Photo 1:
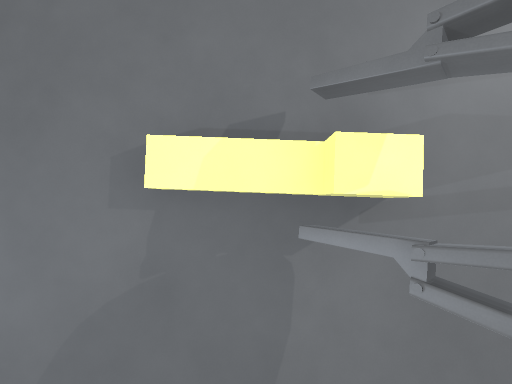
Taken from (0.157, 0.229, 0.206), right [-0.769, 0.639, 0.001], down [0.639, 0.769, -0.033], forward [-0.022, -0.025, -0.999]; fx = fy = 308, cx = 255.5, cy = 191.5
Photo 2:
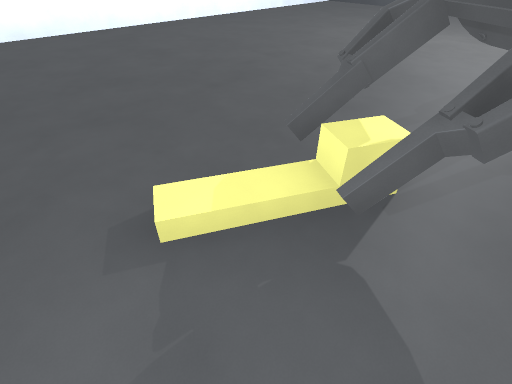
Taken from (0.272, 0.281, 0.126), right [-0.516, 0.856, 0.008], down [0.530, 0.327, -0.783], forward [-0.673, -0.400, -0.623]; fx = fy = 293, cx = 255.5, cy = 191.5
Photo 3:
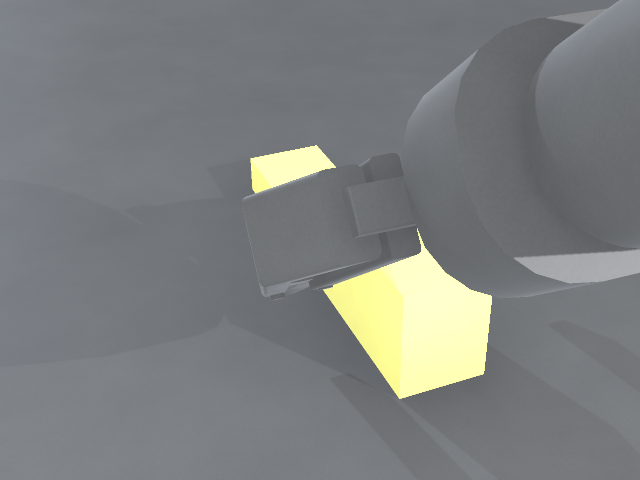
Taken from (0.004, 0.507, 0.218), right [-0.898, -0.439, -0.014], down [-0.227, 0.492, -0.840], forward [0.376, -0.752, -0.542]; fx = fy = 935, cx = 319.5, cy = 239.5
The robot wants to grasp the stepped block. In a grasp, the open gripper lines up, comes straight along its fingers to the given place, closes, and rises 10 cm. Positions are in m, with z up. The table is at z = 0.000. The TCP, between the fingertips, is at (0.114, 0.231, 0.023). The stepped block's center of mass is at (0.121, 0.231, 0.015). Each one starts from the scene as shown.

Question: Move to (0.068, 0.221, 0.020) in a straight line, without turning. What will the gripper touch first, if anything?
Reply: The stepped block

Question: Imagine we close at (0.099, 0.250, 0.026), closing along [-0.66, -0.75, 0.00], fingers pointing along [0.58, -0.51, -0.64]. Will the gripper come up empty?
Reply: No

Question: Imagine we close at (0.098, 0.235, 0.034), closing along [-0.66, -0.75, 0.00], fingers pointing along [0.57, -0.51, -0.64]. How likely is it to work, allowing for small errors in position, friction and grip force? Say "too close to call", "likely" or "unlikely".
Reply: likely

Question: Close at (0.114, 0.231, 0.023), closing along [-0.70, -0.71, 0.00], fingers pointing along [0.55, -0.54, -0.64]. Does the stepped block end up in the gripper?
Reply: Yes.

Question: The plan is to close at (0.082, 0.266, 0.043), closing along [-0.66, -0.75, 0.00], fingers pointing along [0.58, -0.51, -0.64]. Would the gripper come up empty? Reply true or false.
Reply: false

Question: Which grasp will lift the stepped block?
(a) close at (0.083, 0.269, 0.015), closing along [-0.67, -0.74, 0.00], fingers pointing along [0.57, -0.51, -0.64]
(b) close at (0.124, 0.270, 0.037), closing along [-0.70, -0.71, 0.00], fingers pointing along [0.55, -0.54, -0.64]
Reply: (a)

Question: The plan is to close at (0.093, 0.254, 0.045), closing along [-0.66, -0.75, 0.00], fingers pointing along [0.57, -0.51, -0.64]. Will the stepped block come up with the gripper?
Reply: Yes.

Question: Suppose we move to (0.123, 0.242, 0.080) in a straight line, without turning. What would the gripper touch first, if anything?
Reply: Nothing
